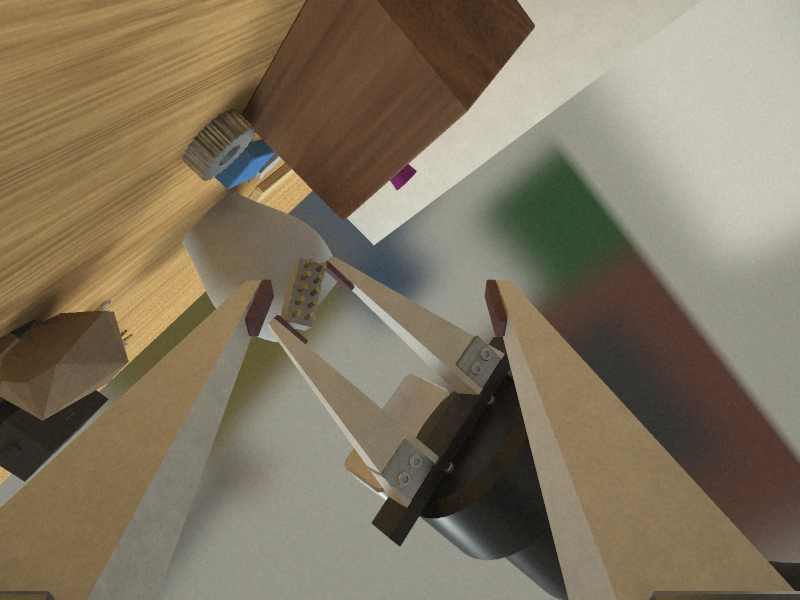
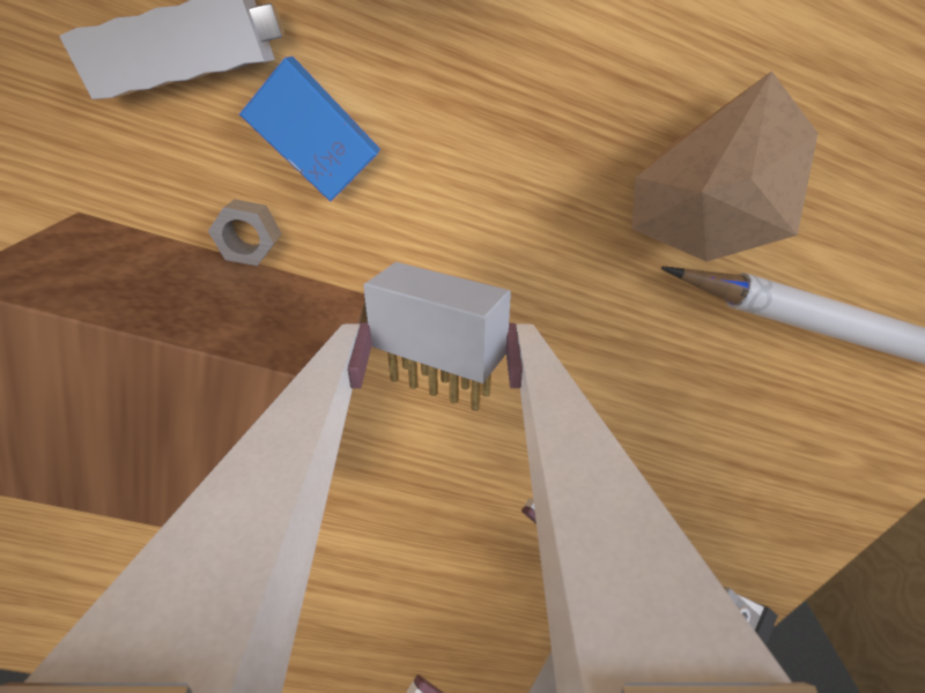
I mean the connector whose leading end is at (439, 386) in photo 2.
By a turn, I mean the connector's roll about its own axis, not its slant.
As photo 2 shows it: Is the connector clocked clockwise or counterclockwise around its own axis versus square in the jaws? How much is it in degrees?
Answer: 28 deg clockwise
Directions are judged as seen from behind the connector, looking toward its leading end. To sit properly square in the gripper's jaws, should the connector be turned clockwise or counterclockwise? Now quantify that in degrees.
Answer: 28 deg counterclockwise
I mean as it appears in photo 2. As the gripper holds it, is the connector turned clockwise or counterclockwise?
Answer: clockwise
